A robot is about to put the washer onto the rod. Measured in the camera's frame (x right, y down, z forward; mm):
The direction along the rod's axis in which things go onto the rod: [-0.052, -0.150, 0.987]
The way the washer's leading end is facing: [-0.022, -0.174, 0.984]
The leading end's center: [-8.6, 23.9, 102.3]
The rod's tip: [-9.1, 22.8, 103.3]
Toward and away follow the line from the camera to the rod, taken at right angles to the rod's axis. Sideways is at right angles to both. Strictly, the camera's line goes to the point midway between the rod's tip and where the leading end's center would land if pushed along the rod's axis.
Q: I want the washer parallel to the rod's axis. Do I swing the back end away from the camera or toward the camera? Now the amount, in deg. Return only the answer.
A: toward, 2°

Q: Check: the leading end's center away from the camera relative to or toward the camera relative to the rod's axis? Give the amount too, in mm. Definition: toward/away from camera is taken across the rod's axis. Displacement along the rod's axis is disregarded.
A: away, 0.9 mm

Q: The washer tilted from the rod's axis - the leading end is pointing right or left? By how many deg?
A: right, 2°

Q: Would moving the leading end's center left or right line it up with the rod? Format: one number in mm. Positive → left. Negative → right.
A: +0.6
